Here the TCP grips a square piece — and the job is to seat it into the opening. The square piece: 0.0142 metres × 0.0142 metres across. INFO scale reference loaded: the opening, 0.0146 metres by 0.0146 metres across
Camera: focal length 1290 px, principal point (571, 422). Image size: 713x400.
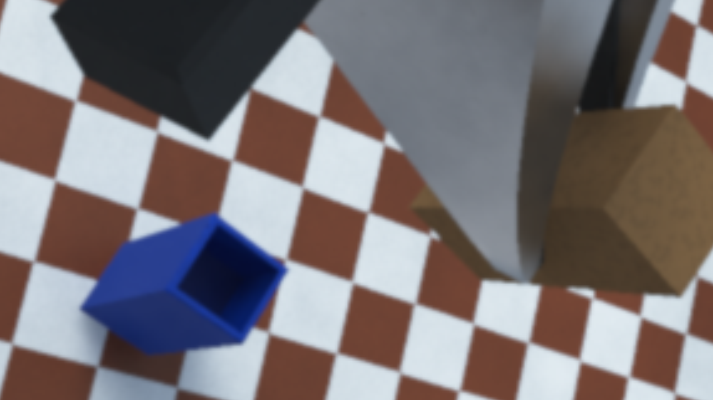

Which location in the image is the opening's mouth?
(229, 279)
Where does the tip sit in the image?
(477, 202)
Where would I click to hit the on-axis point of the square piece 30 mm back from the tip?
(623, 202)
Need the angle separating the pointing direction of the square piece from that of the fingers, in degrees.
46°
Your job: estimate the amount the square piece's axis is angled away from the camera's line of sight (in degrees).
33°
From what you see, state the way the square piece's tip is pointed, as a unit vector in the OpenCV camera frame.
[-0.60, -0.13, 0.79]
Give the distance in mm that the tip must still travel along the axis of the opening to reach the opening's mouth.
90 mm
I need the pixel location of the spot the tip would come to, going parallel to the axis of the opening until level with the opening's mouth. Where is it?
(212, 266)
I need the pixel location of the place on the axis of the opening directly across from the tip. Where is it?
(498, 220)
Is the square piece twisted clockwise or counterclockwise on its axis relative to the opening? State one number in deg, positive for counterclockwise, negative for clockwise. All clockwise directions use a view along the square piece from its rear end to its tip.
-4
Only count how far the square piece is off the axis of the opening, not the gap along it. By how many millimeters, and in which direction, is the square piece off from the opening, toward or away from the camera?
3 mm toward the camera
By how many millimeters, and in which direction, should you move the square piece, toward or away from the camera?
3 mm away from the camera
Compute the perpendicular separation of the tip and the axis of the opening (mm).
4 mm
